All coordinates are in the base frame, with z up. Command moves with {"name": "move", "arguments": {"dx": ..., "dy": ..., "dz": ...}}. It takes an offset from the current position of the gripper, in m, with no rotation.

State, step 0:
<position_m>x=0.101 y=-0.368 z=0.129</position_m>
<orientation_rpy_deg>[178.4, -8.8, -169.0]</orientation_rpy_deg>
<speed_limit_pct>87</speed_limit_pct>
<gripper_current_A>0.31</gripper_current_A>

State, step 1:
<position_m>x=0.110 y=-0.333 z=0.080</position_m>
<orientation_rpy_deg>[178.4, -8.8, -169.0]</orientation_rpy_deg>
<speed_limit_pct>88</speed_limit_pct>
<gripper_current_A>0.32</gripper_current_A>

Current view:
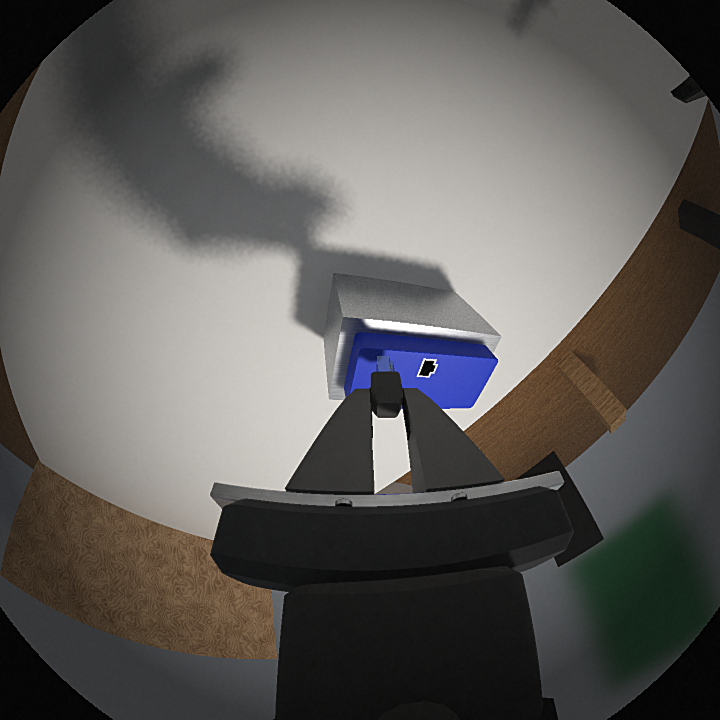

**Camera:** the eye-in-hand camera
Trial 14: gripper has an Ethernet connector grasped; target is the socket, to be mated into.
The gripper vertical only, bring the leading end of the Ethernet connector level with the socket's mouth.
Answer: {"name": "move", "arguments": {"dx": 0.000, "dy": 0.000, "dz": -0.007}}

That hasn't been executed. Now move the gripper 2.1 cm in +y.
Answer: {"name": "move", "arguments": {"dx": 0.000, "dy": 0.021, "dz": 0.000}}
